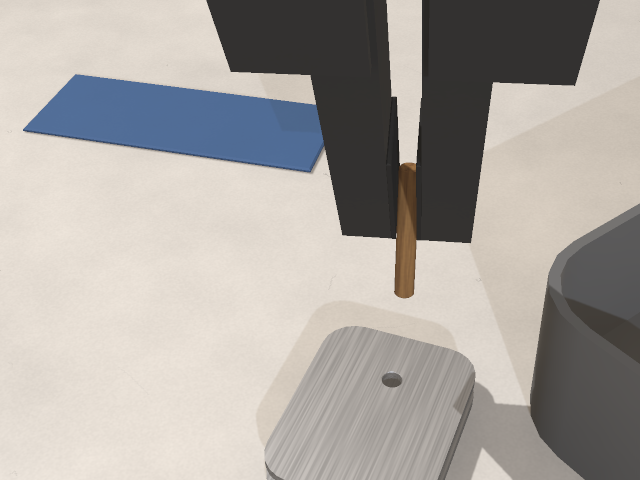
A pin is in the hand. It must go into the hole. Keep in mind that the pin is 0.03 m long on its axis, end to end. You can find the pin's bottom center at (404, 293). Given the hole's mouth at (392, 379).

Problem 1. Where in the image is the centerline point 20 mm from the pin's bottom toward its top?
(407, 211)
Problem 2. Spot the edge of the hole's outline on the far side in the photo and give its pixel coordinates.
(392, 372)
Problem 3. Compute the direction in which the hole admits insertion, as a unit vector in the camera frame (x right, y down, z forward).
[0.03, 0.78, 0.63]
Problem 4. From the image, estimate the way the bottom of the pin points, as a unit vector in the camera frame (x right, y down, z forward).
[0.01, 0.86, 0.50]
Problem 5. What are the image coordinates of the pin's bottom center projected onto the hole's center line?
(393, 293)
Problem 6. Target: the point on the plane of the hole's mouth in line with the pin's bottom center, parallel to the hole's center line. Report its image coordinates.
(401, 379)
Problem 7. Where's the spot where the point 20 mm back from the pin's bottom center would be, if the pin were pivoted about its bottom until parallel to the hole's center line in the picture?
(406, 220)
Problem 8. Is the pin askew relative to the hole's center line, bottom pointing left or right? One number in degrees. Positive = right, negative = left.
-1
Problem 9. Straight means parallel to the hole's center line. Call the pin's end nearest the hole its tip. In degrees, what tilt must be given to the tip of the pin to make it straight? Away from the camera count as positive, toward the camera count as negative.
+9°
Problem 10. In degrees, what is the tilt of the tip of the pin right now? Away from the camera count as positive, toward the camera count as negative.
-9°
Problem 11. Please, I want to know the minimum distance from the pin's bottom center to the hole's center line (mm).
2.2 mm
